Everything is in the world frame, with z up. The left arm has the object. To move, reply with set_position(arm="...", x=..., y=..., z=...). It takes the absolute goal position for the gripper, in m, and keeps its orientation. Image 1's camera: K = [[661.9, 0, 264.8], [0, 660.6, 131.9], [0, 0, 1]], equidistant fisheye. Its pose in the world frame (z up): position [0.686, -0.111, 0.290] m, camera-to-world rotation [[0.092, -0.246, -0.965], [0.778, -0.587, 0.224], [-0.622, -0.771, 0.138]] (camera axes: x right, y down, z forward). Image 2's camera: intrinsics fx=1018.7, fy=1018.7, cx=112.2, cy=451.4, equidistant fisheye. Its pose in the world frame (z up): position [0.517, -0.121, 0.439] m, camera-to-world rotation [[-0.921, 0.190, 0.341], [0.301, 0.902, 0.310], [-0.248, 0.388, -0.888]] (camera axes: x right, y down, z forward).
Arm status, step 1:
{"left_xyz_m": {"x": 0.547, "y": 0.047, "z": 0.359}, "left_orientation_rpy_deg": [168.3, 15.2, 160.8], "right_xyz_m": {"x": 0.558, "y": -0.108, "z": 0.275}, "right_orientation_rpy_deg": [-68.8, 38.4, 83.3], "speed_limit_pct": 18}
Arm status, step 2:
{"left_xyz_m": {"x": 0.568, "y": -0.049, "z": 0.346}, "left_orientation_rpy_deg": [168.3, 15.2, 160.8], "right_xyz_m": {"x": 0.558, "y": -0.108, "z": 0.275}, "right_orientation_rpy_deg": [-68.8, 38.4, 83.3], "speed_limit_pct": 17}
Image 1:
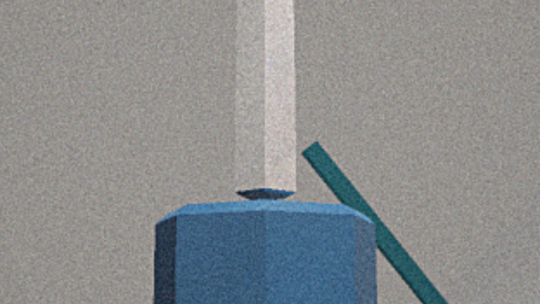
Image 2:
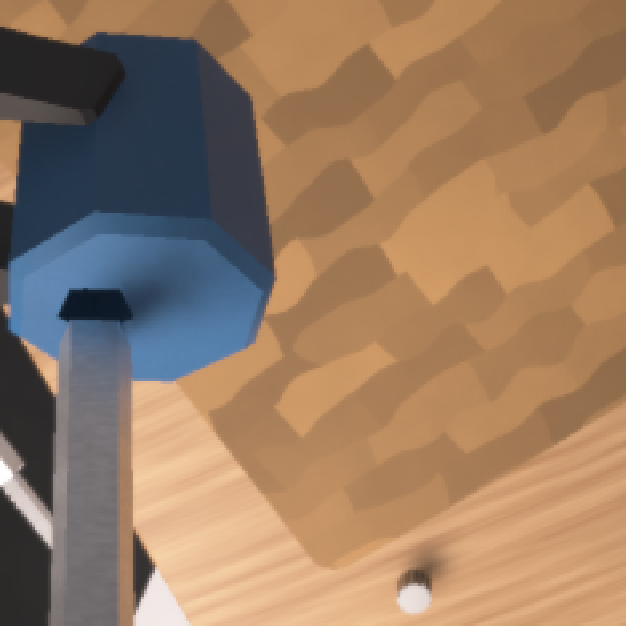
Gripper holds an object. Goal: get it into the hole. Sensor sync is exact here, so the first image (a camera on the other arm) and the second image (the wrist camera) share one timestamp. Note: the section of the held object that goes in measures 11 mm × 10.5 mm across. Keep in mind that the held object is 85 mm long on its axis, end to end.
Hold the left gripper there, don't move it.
set_position(arm="left", x=0.568, y=-0.049, z=0.346)
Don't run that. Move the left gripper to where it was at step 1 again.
set_position(arm="left", x=0.547, y=0.047, z=0.359)
